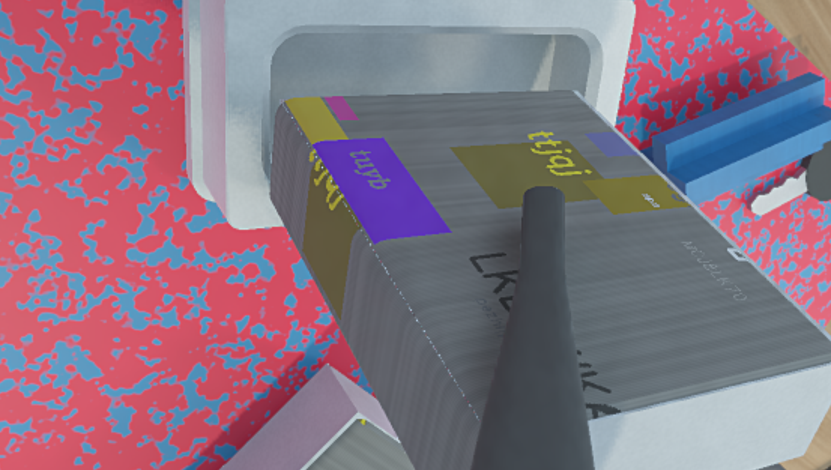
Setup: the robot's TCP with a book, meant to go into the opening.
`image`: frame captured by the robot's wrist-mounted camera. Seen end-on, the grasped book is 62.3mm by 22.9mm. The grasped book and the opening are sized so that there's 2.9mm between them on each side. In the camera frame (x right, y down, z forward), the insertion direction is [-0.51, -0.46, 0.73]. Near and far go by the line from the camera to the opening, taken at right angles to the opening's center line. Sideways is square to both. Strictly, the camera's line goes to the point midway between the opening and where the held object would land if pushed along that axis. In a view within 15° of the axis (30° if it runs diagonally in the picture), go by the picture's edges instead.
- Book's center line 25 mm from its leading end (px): (485, 214)
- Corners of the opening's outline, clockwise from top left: (274, 35), (600, 37), (578, 164), (271, 188)
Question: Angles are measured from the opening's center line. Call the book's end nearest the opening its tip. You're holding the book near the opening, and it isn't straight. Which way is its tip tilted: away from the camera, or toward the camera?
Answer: toward
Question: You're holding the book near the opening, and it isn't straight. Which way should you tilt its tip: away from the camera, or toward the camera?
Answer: away
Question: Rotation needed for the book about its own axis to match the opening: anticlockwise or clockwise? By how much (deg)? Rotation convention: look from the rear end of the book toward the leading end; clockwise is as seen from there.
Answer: 0°
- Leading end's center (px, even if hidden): (430, 142)
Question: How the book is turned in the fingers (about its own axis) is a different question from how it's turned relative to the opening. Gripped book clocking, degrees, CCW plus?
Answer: -16°
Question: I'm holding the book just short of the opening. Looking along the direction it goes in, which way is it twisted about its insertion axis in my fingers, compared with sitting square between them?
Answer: Clockwise
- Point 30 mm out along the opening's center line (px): (518, 165)
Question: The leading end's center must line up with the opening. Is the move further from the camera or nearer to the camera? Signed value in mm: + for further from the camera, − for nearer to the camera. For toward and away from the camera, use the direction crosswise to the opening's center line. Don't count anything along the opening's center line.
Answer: 0
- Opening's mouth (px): (445, 108)
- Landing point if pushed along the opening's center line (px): (421, 135)
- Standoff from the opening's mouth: 4 mm
